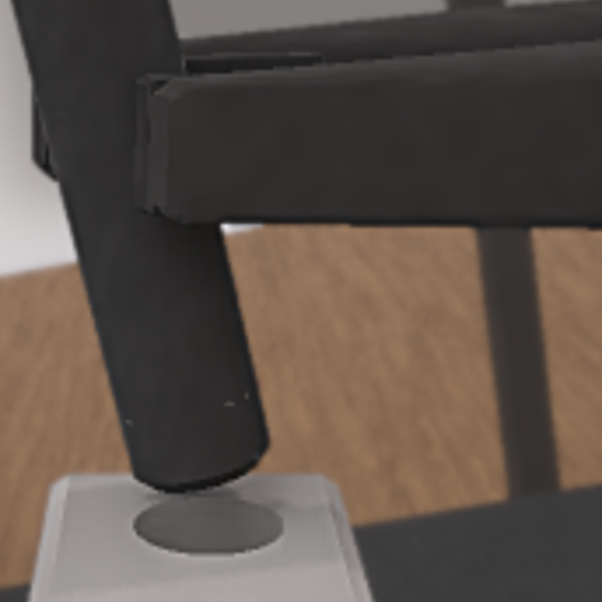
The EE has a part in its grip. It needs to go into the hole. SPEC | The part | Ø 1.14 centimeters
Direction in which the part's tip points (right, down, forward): [0.23, 0.94, 0.26]
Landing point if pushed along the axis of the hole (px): (204, 499)
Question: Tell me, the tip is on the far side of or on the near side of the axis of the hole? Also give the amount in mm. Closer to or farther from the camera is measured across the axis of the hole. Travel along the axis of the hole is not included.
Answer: 5.2 mm to the far side
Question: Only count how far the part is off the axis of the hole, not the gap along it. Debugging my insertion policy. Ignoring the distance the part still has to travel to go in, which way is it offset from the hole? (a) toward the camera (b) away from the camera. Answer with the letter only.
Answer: b
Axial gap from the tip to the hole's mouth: 2.4 mm
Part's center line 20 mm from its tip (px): (145, 227)
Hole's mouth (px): (208, 524)
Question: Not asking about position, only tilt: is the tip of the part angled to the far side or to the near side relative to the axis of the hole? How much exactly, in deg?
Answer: 2.2° to the near side
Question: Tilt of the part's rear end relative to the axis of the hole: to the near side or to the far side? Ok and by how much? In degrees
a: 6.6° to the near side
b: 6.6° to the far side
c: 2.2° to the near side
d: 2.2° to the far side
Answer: d
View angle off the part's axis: 72.2°
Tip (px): (205, 471)
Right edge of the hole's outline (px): (284, 525)
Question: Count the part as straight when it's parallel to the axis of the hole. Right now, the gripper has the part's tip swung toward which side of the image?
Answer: Right
